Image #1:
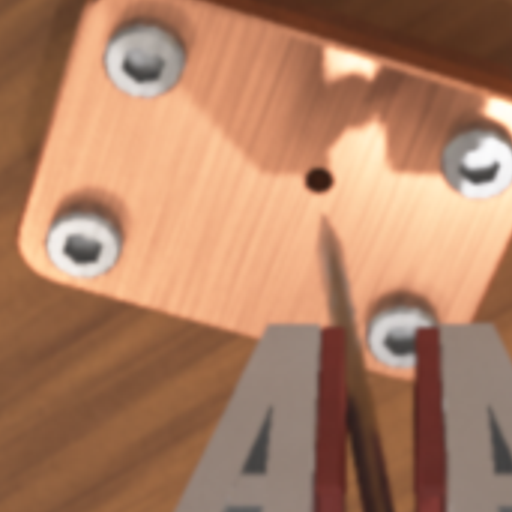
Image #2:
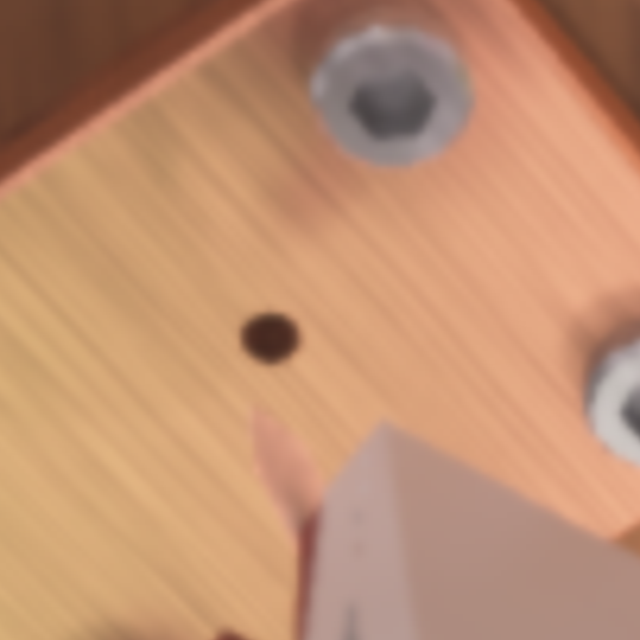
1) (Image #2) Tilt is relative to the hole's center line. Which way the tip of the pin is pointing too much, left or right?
It points too much to the left.
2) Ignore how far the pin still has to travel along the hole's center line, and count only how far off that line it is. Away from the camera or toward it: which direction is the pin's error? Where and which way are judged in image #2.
Toward the camera.
